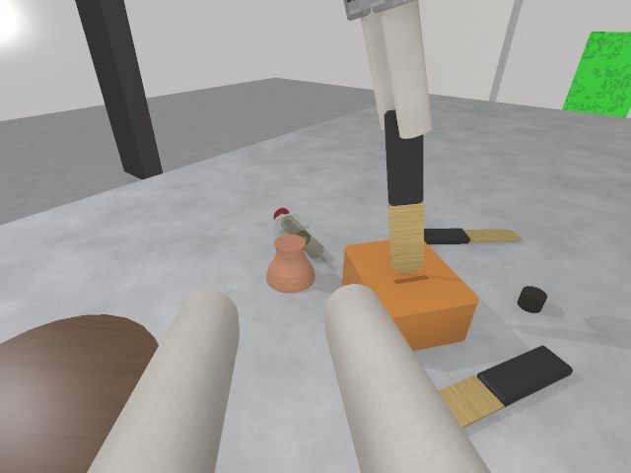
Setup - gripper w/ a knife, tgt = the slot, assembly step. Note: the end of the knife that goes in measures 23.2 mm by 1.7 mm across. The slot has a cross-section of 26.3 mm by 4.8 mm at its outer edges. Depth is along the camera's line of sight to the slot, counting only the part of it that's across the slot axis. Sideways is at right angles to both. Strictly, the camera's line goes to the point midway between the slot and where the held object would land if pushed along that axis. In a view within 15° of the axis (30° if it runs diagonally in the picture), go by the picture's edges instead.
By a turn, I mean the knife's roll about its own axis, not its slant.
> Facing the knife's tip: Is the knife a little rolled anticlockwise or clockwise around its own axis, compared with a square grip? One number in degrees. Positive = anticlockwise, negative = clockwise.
19

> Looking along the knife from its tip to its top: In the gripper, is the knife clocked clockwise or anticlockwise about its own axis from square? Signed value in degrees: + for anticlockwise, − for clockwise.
19
